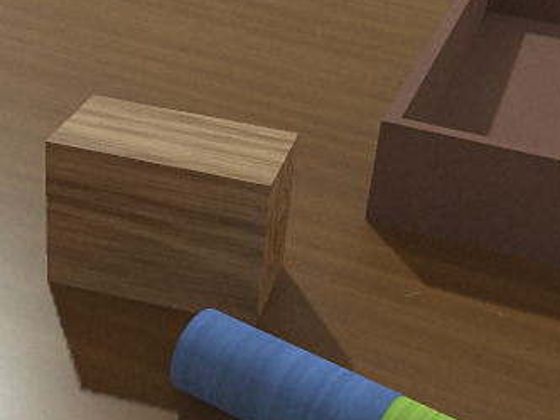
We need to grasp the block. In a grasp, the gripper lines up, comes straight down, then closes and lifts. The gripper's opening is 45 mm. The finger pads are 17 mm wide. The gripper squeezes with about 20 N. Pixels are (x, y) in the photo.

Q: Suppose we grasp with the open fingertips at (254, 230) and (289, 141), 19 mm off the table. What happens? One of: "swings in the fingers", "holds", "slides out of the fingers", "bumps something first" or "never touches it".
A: bumps something first
